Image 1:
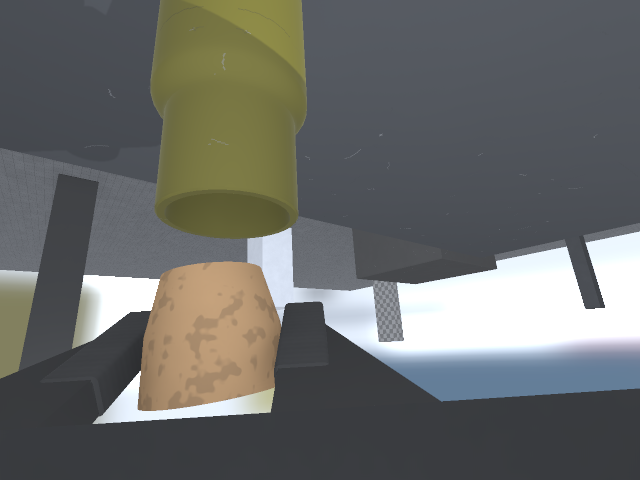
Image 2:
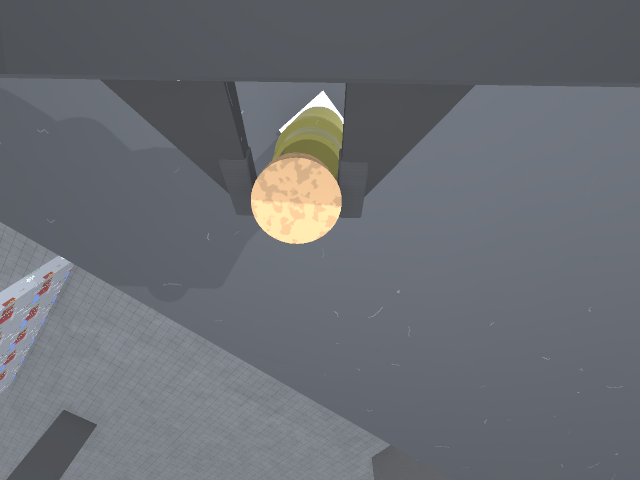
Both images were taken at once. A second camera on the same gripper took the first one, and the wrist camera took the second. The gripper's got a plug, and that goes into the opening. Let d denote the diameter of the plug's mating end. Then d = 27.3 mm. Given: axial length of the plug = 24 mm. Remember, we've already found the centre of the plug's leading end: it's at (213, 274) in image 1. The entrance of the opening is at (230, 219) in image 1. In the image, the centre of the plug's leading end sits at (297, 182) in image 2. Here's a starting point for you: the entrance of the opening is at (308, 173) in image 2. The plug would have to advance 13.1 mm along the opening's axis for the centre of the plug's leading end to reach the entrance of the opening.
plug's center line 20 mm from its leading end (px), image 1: (218, 368)
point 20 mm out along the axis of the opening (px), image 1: (228, 304)
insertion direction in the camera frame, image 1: [-0.06, -0.96, 0.29]
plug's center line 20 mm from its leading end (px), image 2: (296, 199)
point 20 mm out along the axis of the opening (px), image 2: (304, 187)
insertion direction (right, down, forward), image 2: [0.03, -0.44, 0.90]
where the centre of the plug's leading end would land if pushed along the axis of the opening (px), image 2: (300, 173)
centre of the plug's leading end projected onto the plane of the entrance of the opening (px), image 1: (215, 219)

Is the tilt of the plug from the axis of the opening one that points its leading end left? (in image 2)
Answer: yes

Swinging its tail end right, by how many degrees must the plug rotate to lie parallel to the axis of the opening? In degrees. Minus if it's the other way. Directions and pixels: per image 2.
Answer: -5

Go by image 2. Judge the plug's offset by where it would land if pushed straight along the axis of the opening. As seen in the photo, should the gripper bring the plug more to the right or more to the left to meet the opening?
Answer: It should bring it more to the right.

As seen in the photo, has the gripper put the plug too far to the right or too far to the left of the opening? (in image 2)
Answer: It has put it too far to the left.
